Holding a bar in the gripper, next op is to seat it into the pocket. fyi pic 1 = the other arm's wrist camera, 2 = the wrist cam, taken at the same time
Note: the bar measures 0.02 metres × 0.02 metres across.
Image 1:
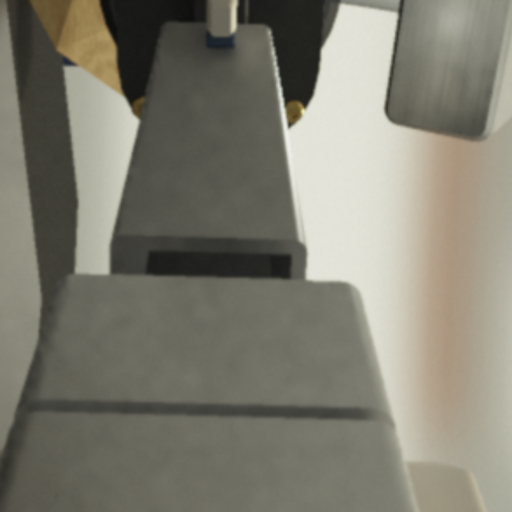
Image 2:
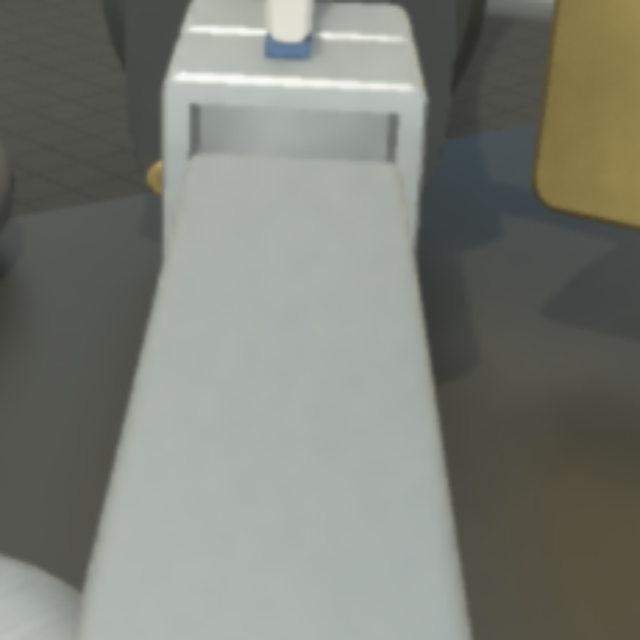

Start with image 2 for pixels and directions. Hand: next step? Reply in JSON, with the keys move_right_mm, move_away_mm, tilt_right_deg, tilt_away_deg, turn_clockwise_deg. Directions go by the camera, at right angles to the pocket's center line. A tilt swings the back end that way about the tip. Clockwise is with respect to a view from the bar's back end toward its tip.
{"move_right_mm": -0.3, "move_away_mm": -0.1, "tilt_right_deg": 0, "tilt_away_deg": 0, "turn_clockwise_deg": 0}
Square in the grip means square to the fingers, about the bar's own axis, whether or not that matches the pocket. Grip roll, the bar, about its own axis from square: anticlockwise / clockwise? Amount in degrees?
0 deg
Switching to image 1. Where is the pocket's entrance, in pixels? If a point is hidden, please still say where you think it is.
[205, 407]
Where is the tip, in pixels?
[206, 326]
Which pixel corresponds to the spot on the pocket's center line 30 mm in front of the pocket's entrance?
[209, 271]
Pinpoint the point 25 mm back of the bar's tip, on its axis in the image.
[209, 234]
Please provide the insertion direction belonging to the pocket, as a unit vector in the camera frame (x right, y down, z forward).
[-0.01, 0.46, -0.89]
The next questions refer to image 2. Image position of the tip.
[290, 261]
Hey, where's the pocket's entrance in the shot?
[290, 210]
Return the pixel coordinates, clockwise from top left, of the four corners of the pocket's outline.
[189, 103], [399, 113], [385, 311], [186, 302]
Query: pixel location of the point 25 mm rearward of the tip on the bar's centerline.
[286, 361]
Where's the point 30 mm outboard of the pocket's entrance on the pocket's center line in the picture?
[285, 314]
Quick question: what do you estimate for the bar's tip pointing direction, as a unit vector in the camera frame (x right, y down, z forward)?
[-0.01, -0.46, 0.89]
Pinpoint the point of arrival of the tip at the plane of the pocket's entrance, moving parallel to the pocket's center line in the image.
[292, 211]
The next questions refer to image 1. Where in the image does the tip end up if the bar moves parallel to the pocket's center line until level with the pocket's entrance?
[204, 405]
